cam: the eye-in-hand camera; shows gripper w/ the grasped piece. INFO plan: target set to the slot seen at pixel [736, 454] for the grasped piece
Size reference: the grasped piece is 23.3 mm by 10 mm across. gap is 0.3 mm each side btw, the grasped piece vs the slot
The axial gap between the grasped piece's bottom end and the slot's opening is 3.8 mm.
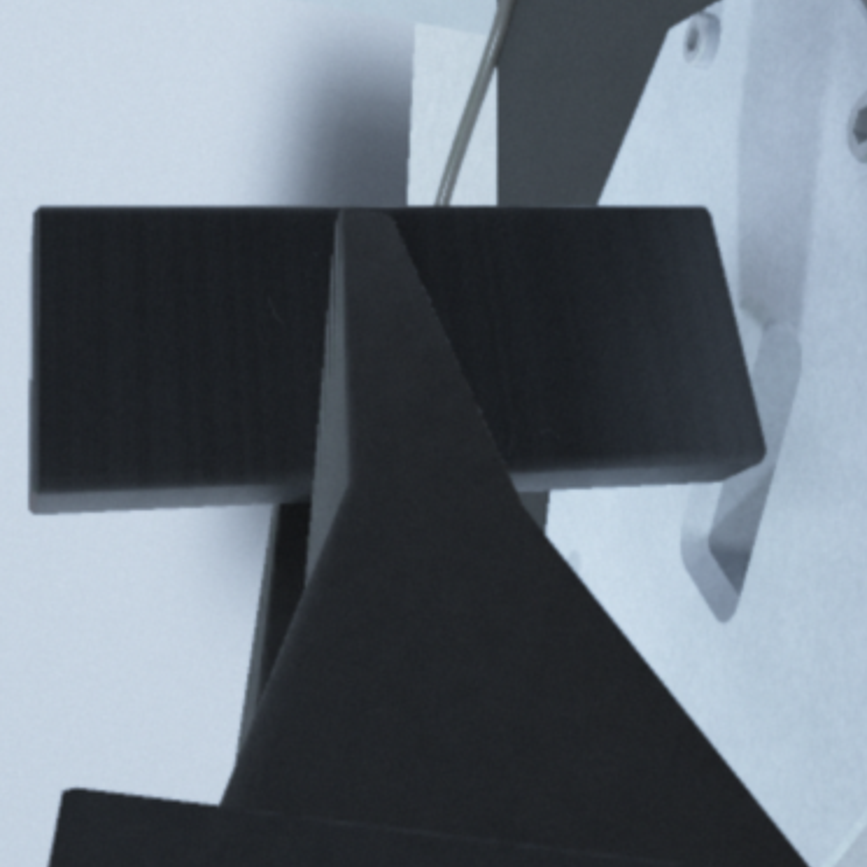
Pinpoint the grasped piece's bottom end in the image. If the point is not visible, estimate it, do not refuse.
(714, 342)
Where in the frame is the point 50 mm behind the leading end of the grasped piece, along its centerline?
(163, 355)
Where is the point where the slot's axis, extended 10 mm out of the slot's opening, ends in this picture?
(631, 437)
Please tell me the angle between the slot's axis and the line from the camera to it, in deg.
65.4°
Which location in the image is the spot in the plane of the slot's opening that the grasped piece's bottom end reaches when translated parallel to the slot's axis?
(754, 348)
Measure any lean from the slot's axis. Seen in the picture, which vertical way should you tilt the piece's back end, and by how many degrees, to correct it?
Up, 9.9°
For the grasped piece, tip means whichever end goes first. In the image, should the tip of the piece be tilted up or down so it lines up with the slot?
down
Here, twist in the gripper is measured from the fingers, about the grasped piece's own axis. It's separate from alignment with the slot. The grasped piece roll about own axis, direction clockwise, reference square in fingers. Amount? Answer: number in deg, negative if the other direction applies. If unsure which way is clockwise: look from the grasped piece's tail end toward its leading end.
30.6
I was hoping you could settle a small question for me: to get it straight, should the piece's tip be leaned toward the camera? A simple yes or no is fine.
Yes
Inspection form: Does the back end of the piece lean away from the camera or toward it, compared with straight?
The back end leans 5.3° toward the camera.
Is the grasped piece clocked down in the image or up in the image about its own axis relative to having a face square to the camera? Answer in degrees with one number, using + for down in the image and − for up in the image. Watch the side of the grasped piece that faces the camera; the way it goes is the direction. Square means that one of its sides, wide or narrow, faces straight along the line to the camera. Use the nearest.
-16.4
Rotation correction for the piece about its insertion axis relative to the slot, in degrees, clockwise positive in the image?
+39.7
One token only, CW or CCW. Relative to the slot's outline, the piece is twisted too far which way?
CCW
